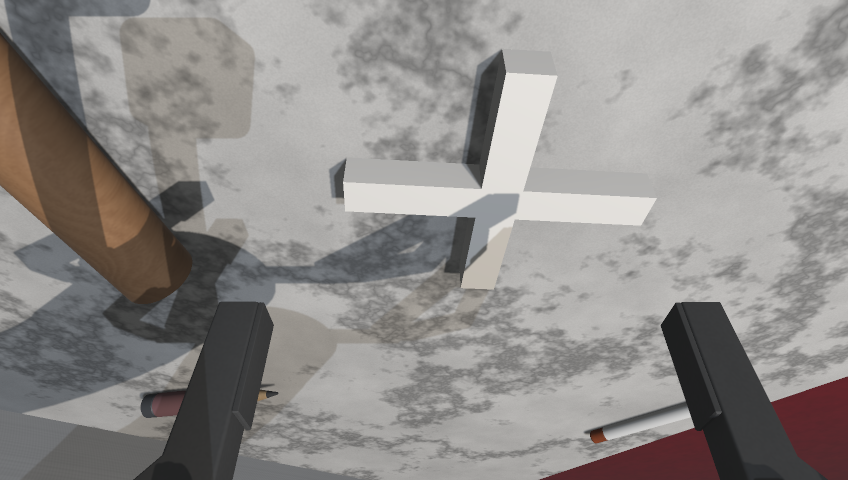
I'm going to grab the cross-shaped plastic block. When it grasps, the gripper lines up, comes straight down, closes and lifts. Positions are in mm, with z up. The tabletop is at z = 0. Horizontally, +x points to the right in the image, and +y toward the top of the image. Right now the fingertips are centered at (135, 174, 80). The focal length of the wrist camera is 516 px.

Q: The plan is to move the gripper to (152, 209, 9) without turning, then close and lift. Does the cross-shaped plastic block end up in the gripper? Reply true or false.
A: false
